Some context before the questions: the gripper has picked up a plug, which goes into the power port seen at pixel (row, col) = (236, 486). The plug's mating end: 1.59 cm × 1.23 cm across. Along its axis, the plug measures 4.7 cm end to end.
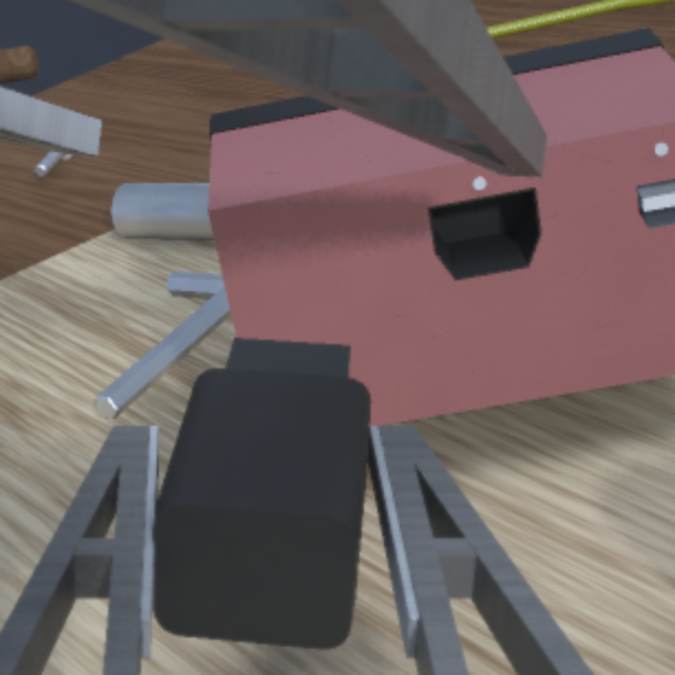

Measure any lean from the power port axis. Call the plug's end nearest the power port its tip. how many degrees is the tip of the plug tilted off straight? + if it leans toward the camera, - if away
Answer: -2°
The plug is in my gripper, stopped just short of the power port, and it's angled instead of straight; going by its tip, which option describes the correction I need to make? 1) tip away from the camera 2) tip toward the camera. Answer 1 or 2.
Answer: 2
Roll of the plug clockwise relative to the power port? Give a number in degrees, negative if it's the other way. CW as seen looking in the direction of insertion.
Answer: 12
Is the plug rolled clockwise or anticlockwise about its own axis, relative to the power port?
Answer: Clockwise
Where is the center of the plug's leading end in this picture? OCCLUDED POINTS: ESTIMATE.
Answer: (291,380)
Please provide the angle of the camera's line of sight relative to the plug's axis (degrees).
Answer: 28
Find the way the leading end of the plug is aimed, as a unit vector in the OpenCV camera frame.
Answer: [0.15, -0.44, 0.88]
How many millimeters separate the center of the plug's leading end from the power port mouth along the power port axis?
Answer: 39.2 mm
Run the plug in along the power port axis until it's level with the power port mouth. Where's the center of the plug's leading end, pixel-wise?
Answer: (284,265)
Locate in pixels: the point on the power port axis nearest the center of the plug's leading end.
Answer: (528,347)
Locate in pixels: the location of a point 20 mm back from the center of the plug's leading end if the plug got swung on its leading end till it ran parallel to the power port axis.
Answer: (295,455)
